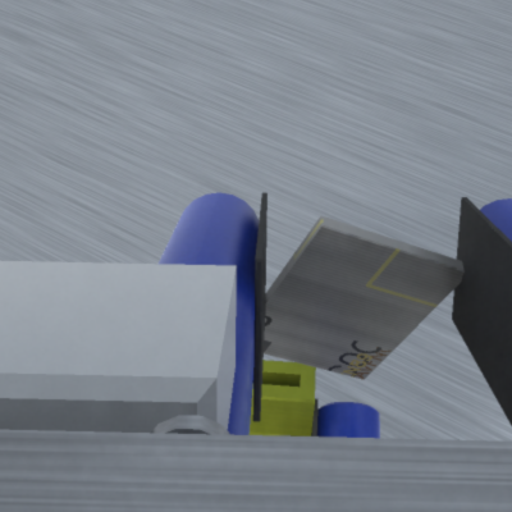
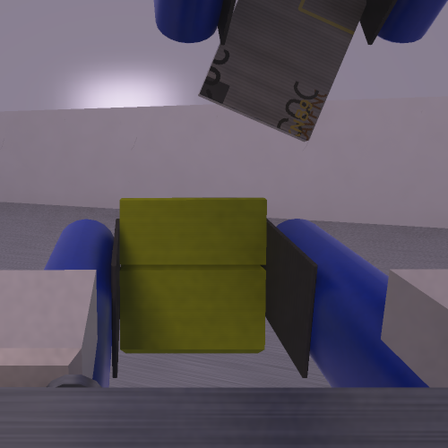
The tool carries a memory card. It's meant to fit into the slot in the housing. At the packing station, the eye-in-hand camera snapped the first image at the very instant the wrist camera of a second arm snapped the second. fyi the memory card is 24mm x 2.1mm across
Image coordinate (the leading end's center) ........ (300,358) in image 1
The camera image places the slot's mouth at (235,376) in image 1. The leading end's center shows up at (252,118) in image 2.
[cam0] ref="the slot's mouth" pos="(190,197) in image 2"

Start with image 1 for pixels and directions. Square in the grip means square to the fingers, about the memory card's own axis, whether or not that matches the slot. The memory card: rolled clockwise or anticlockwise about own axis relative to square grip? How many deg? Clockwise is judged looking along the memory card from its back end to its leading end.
0°
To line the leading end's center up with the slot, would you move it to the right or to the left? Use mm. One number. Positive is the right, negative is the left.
-11.5
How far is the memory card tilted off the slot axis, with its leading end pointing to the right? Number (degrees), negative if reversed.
-23
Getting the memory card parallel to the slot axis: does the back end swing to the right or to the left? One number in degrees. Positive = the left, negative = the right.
+23
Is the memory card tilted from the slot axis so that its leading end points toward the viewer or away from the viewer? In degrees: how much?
Toward, 1°
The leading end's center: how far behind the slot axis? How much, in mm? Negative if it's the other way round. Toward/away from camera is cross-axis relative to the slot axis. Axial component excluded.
-5.8
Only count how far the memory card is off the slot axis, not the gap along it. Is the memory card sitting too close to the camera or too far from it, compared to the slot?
Too close
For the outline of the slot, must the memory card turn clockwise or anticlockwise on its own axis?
Clockwise
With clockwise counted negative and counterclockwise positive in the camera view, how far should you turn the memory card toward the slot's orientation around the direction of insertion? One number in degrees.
-3°
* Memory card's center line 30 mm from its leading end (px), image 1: (390,252)
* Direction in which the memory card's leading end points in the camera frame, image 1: [-0.40, 0.65, 0.64]
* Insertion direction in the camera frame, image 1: [-0.02, 0.70, 0.71]
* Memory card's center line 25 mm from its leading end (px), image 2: (301,2)
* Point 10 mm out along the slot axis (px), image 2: (190,150)
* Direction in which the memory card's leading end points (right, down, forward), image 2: [-0.38, 0.92, 0.02]
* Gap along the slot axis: 16.0 mm
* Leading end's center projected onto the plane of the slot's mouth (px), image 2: (251,197)
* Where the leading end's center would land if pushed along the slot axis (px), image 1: (296,405)
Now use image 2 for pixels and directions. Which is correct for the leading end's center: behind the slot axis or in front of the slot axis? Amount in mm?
In front, 3.1 mm
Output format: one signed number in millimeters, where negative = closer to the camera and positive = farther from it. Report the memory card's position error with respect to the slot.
-3.1
